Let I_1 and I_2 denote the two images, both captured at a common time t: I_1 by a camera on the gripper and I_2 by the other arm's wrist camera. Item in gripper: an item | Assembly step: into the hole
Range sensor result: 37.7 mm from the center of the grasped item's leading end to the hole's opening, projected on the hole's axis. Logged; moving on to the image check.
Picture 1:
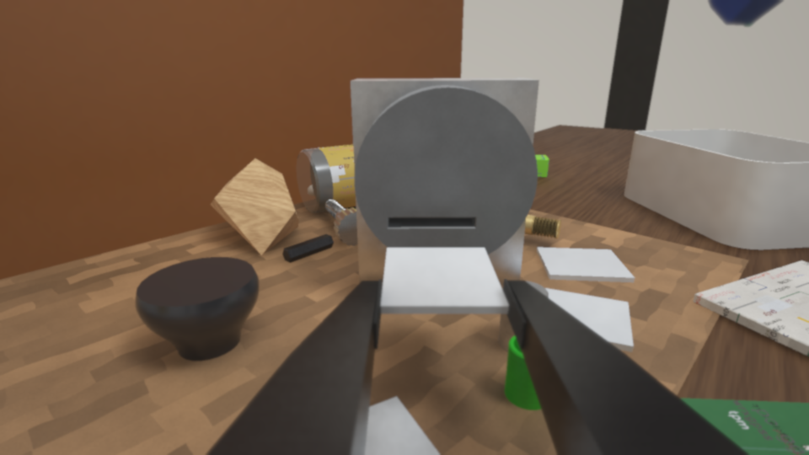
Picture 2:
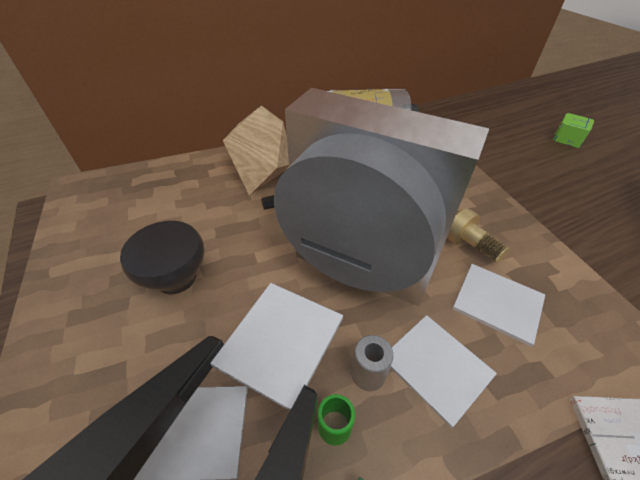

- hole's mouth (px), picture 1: (431, 222)
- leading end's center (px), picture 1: (435, 250)
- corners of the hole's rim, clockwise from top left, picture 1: (387, 218), (475, 217), (475, 227), (388, 227)
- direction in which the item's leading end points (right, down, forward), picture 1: [0.01, -0.35, 0.94]
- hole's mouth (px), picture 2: (334, 254)
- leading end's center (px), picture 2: (305, 300)
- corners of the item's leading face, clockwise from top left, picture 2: (270, 282), (343, 315), (342, 318), (271, 286)
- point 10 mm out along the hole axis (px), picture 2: (327, 265)
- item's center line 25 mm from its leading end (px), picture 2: (282, 336)
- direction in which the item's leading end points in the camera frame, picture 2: [0.46, -0.65, 0.60]
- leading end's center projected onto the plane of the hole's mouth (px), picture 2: (334, 255)
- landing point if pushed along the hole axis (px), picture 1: (431, 224)

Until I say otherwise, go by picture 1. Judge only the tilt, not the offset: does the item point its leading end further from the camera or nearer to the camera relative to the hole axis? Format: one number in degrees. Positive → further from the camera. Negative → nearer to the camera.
0

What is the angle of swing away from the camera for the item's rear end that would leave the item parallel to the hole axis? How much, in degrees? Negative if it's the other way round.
0
